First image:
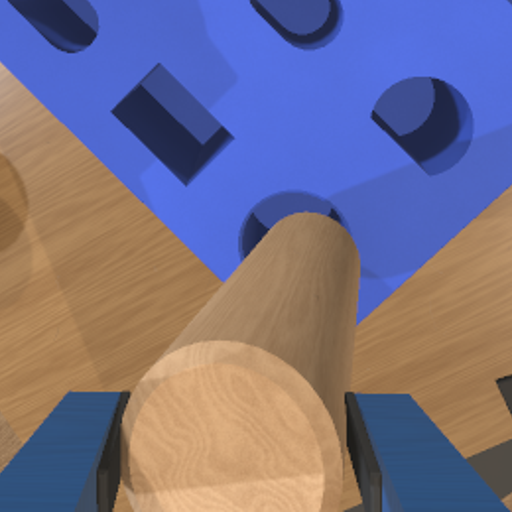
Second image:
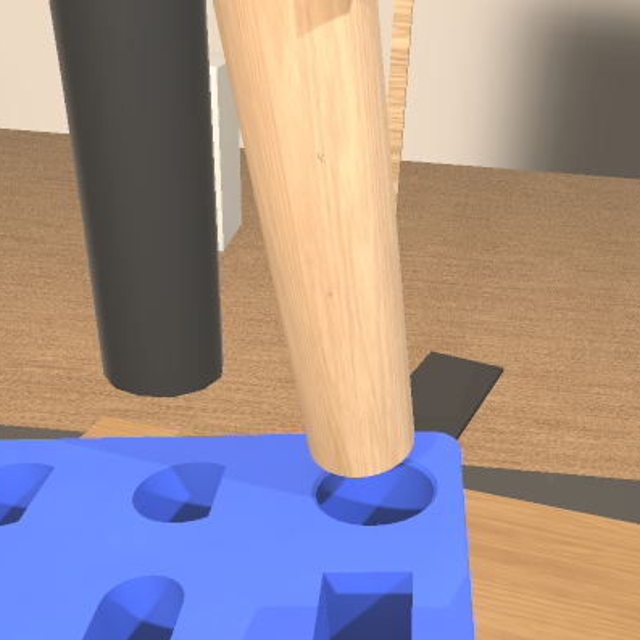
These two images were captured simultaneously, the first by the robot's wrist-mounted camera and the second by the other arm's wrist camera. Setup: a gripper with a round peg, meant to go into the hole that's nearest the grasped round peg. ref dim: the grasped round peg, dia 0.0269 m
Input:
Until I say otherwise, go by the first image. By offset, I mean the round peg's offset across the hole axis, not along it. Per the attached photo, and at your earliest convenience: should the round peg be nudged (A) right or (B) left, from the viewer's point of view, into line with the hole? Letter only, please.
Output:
B
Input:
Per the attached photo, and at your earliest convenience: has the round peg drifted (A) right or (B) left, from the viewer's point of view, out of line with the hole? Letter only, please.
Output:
A
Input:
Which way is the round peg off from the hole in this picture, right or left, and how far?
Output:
Right, 3.6 mm
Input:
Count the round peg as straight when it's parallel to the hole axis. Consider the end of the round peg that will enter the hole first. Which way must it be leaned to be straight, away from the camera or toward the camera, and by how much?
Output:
Toward the camera, 12°
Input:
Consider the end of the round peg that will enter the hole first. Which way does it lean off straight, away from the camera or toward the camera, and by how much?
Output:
Away from the camera, 12°
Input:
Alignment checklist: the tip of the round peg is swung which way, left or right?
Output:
right
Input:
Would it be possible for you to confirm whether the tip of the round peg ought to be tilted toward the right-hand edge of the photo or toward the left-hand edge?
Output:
It ought to be tilted toward the left-hand edge.
